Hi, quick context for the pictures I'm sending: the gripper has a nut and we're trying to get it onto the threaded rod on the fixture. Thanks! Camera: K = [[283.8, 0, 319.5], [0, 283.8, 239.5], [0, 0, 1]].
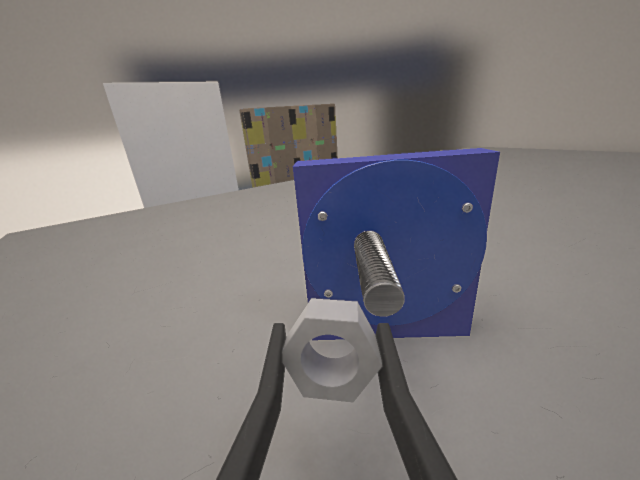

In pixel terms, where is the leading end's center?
(332, 335)
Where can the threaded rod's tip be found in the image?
(384, 300)
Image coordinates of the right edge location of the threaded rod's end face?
(403, 298)
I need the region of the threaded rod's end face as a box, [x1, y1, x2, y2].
[365, 284, 403, 316]
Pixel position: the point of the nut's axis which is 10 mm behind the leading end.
(331, 349)
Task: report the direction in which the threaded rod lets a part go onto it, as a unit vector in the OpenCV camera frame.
[0.04, -0.39, 0.92]
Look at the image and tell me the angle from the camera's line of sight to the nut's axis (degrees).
31
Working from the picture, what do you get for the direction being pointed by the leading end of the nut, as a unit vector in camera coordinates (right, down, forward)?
[0.11, -0.21, 0.97]
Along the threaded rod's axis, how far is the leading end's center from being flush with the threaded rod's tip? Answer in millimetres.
20 mm
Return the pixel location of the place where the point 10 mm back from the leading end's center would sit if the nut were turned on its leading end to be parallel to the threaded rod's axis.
(332, 354)
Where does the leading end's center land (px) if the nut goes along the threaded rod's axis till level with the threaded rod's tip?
(332, 306)
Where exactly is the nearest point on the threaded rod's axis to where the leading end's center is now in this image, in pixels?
(392, 329)
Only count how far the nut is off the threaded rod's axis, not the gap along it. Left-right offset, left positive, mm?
24 mm
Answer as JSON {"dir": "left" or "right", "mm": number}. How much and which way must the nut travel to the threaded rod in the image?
{"dir": "right", "mm": 24}
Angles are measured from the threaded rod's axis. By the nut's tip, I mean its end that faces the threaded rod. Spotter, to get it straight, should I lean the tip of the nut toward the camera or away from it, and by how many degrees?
Toward the camera, 12°
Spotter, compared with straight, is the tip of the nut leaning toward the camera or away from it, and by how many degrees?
Away from the camera, 12°
